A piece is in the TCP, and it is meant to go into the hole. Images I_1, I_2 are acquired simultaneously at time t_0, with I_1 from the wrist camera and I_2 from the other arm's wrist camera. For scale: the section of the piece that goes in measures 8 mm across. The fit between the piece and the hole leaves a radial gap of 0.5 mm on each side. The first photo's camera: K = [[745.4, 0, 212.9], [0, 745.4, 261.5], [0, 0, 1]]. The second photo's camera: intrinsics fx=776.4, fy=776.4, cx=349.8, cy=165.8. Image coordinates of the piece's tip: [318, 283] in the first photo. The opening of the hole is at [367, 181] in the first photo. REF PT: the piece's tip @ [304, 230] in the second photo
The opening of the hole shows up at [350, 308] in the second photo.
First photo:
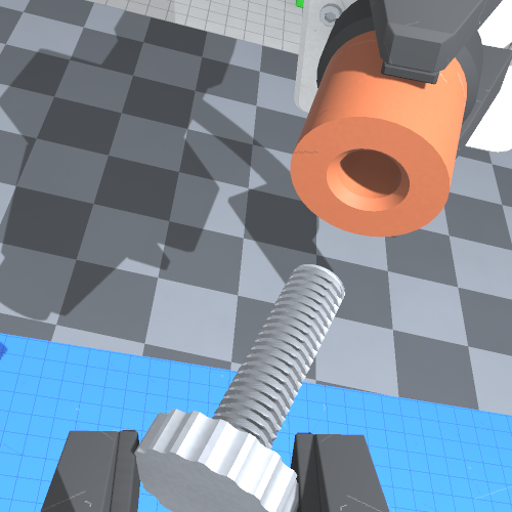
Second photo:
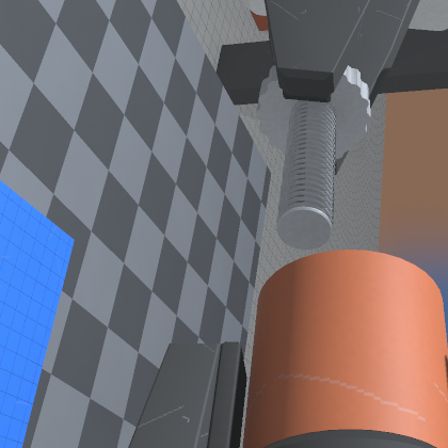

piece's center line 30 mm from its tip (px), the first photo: [222, 469]
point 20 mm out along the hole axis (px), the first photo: [336, 287]
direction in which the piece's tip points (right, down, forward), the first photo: [0.45, -0.69, 0.57]
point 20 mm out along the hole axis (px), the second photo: [350, 190]
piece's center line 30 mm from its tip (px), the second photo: [313, 113]
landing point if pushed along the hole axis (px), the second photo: [299, 322]
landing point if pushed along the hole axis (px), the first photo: [342, 207]
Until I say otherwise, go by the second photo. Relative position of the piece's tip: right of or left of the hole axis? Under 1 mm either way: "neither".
left
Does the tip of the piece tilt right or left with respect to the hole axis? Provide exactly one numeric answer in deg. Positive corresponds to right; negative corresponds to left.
-1
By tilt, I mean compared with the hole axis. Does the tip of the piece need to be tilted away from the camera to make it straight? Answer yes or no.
yes
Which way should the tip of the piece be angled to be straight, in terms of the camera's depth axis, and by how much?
Away from the camera, 8°
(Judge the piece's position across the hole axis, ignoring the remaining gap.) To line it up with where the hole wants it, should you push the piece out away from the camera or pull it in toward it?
Pull in
